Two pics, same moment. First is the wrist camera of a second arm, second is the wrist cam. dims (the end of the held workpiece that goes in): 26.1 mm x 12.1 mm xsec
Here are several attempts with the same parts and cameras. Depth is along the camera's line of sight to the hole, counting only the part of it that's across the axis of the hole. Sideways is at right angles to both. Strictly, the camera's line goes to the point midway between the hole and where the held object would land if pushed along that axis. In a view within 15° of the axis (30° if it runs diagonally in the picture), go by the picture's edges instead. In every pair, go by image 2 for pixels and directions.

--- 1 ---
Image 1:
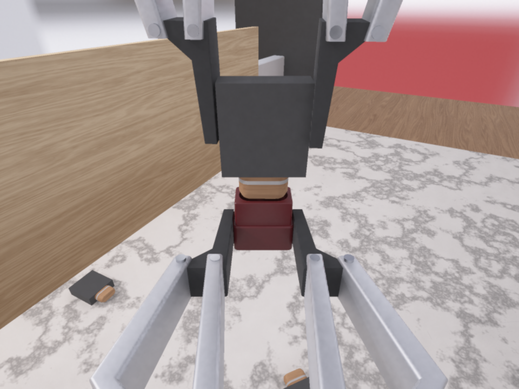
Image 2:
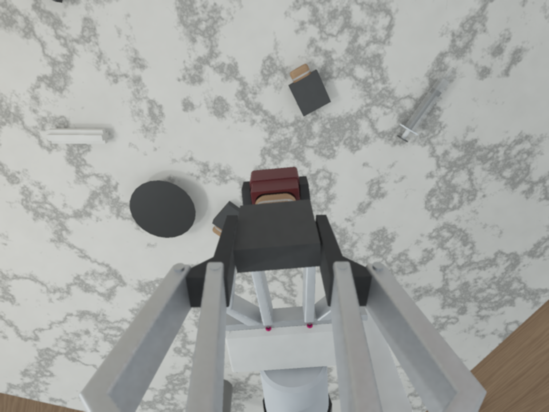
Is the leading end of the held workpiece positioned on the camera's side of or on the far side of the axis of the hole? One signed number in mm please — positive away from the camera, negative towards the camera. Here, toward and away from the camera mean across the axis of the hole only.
0.1
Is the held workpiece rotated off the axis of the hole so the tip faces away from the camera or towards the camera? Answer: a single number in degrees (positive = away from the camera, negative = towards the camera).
0
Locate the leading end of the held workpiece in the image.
[275, 202]
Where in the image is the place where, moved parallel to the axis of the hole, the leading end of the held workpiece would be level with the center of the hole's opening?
[275, 201]
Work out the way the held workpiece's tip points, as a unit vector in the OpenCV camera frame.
[-0.01, -0.49, 0.87]

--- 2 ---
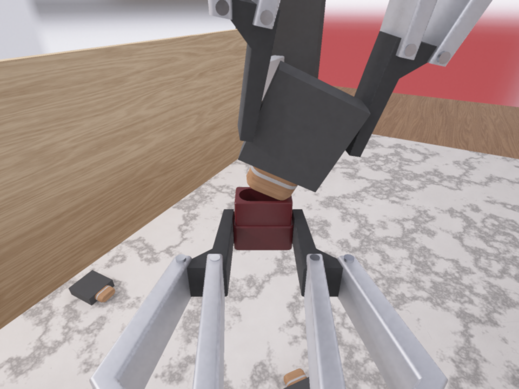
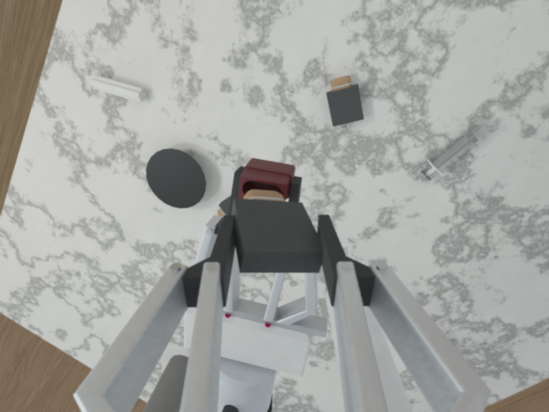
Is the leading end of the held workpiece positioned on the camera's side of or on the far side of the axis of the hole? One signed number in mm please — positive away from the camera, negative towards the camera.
0.9
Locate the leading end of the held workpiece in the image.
[262, 197]
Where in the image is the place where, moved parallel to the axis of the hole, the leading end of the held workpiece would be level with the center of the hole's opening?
[264, 194]
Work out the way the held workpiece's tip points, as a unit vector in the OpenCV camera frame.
[-0.20, -0.58, 0.79]

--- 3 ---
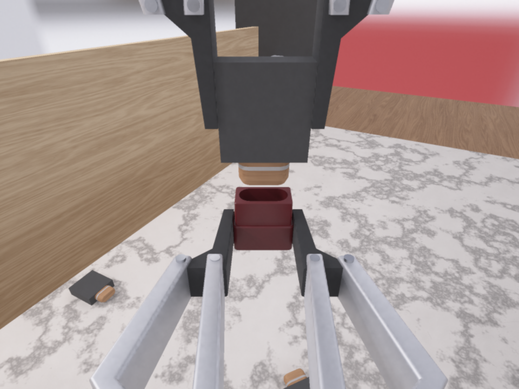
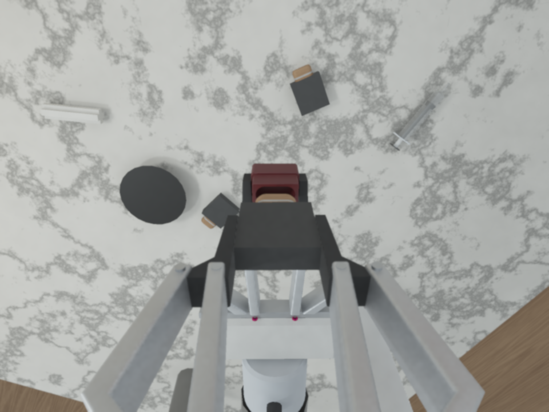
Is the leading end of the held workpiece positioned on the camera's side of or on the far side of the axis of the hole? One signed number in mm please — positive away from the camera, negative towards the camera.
0.0
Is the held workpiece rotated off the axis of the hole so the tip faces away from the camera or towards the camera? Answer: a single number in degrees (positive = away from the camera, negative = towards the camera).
0
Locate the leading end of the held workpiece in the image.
[275, 201]
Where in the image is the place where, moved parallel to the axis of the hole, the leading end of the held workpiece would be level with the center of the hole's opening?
[275, 195]
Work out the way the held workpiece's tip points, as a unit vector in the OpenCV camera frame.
[-0.01, -0.50, 0.87]

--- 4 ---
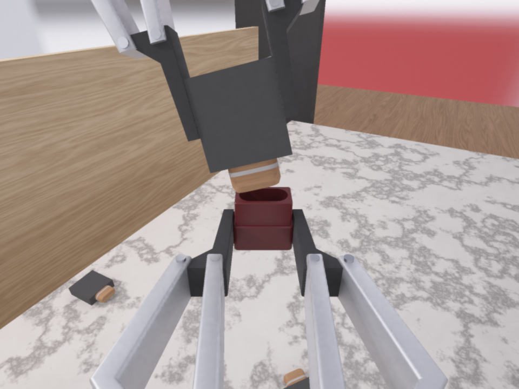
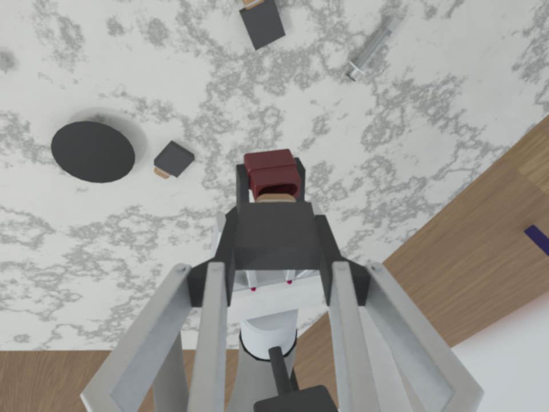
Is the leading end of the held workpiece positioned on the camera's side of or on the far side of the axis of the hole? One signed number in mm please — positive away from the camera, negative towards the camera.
1.1
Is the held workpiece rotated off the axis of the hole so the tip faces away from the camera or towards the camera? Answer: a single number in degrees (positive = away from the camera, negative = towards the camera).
20
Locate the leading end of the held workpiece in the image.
[275, 201]
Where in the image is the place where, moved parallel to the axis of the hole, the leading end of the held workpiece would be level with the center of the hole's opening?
[273, 194]
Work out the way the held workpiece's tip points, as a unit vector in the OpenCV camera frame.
[-0.01, -0.50, 0.87]

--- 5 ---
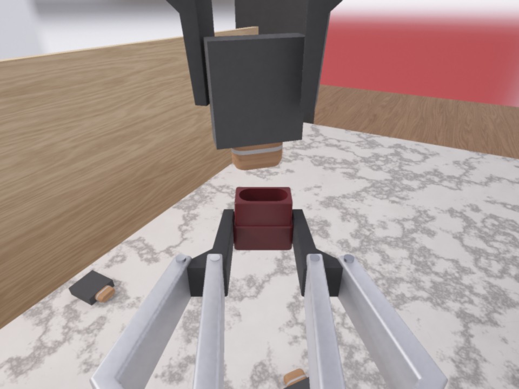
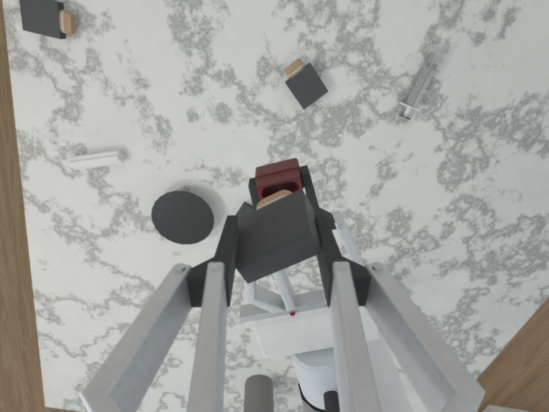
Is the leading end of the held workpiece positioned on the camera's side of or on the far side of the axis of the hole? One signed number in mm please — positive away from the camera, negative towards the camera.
-2.1
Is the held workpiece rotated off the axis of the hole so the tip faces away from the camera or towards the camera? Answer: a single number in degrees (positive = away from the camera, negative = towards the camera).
0
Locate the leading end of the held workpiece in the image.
[275, 201]
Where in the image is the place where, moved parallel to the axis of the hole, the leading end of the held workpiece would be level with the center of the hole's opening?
[275, 189]
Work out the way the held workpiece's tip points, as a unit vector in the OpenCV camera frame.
[-0.01, -0.50, 0.87]

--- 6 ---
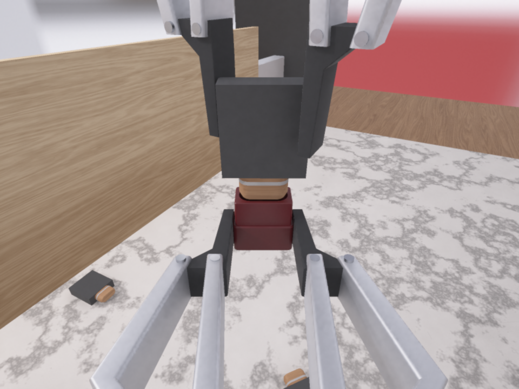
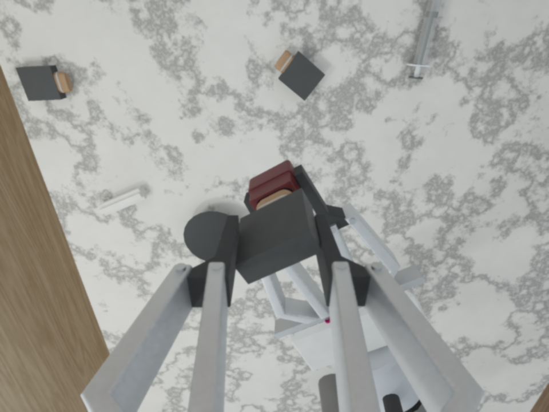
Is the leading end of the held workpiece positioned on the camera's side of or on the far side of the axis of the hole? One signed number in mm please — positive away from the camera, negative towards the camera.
-0.1
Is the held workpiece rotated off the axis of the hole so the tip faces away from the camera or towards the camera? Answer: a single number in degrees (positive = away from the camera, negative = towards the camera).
0
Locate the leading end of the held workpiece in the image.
[275, 201]
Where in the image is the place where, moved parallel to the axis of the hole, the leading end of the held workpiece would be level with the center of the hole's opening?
[275, 201]
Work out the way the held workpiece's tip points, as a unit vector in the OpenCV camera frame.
[-0.01, -0.50, 0.87]
